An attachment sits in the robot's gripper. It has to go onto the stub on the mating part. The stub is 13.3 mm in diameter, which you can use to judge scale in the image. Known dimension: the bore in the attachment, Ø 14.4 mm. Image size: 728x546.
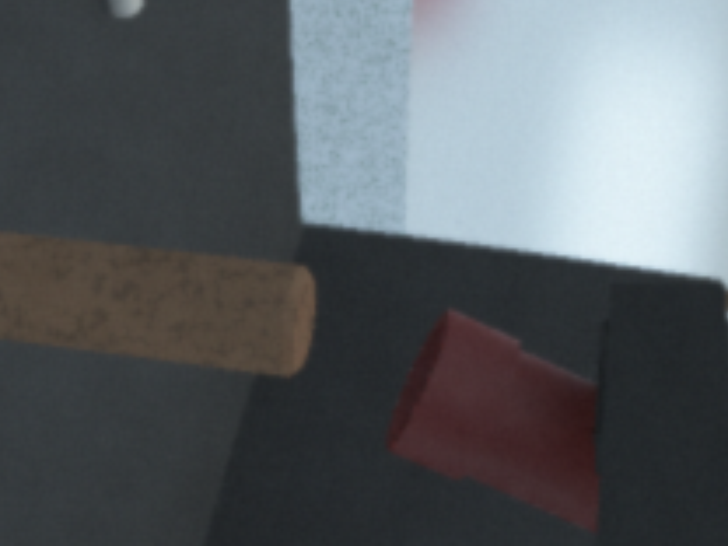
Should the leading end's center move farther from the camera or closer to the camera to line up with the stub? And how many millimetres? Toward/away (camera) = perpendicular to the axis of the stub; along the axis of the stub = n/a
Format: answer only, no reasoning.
farther, 0.5 mm
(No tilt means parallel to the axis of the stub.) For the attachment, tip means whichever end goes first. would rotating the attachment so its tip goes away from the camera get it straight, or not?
yes
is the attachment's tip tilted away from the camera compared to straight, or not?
no
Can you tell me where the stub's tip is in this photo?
x=304, y=322
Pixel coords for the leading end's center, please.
x=416, y=378
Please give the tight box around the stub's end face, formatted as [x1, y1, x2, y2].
[293, 276, 315, 368]
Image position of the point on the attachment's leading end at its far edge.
x=409, y=372
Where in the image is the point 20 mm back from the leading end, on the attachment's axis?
x=565, y=445
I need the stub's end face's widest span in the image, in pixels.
93 px
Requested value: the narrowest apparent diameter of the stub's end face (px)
18 px
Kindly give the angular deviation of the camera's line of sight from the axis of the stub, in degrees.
78 degrees
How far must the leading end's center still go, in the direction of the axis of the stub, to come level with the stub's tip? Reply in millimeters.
14.4 mm
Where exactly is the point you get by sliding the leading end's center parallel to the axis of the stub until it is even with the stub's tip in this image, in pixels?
x=298, y=363
